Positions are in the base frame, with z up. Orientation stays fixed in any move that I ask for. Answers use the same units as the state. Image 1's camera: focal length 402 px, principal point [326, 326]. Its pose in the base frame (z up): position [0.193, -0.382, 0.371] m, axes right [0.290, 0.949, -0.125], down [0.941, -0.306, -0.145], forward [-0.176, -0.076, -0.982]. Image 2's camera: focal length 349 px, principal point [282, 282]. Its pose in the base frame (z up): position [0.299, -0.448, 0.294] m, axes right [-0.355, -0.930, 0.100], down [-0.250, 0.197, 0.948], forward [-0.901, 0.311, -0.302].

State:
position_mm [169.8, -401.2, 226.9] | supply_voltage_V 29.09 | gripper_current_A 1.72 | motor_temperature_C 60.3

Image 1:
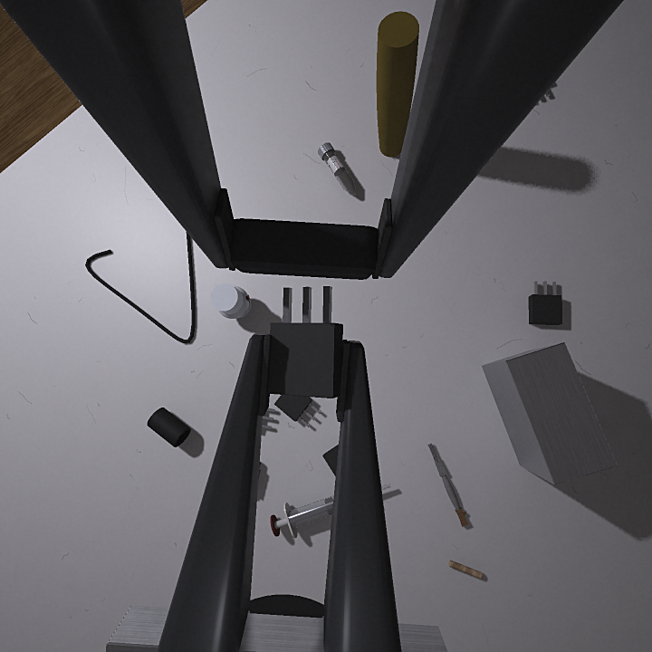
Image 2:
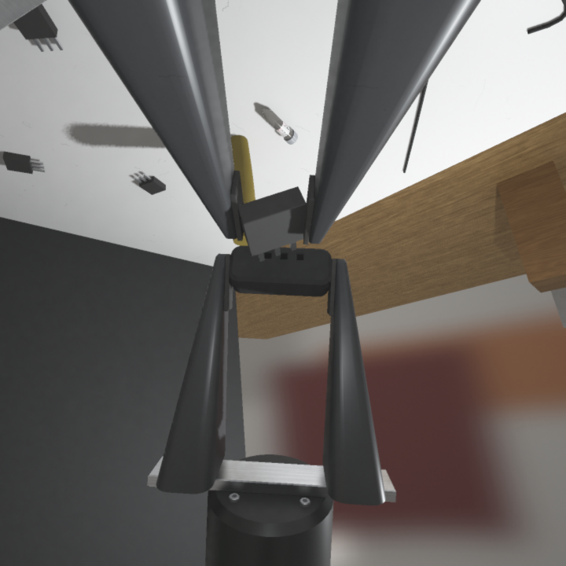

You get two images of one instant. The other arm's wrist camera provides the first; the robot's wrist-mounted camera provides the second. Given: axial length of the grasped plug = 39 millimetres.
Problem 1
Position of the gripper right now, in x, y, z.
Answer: [169.8, -401.2, 226.9]
